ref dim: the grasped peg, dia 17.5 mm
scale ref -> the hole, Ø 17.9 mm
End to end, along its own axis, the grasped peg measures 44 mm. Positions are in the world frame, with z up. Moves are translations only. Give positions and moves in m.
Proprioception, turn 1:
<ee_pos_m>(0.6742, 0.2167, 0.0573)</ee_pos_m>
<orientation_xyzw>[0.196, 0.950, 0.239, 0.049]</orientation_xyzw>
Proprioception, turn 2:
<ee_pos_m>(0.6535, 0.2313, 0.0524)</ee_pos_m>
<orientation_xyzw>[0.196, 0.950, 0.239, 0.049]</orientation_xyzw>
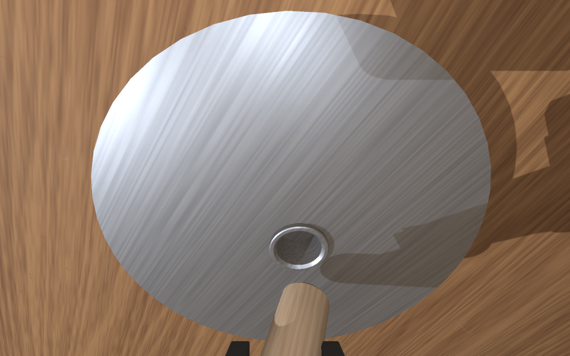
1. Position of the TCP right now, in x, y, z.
(0.6535, 0.2313, 0.0524)
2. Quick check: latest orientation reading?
[0.196, 0.950, 0.239, 0.049]
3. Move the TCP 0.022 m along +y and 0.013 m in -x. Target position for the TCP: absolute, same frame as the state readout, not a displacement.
(0.6405, 0.2533, 0.0524)
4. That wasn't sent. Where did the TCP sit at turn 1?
(0.6742, 0.2167, 0.0573)
